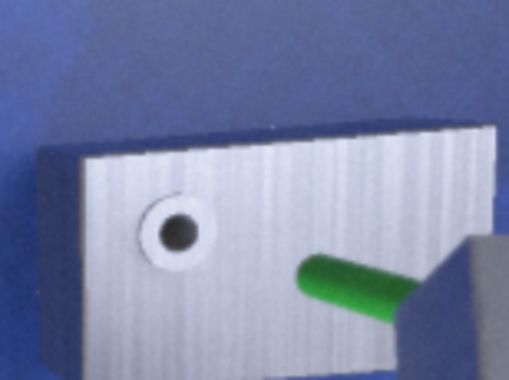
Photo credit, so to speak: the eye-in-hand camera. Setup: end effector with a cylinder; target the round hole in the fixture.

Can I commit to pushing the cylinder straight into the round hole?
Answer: Yes. It's lined up and straight, so slide it straight in.
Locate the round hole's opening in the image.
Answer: (178, 233)
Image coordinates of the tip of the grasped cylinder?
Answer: (317, 275)
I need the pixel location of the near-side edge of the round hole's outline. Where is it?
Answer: (159, 227)
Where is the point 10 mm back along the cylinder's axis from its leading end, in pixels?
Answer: (369, 291)
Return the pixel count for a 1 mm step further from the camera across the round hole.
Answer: 7.8
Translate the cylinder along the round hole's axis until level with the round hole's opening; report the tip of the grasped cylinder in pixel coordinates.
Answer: (178, 232)
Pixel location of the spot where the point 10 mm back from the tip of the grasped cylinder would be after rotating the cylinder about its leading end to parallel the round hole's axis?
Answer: (368, 291)
